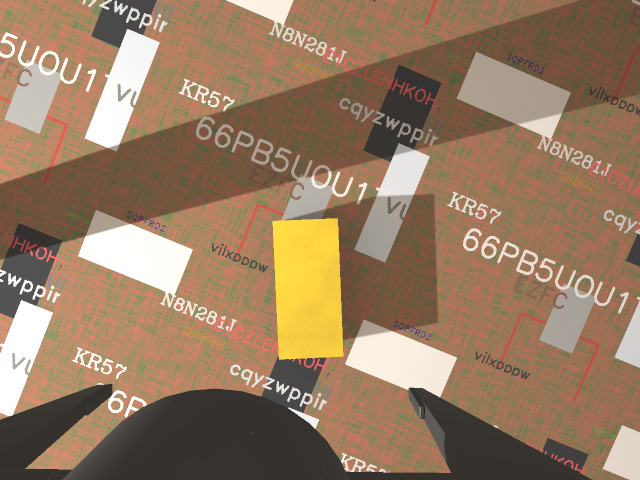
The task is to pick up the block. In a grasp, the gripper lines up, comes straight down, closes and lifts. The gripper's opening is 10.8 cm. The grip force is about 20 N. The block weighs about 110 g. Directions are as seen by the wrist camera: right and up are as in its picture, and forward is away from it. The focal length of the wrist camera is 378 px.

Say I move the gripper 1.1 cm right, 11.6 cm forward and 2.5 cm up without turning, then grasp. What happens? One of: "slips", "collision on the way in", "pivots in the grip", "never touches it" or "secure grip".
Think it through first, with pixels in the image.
Open fingertips: (224, 283) and (385, 285)
Their height above the table: 1.9 cm
Way in: clear.
The fingers overlap it by 1.5 cm from their tips.
Width at the pads: 4.0 cm
Once gripped, the pads press on it head-on.
Weight: about 110 g
Center of mass: (308, 285), 0.2 cm horizontally from the middle of where it's gripped
The pads can hold that.
Answer: secure grip
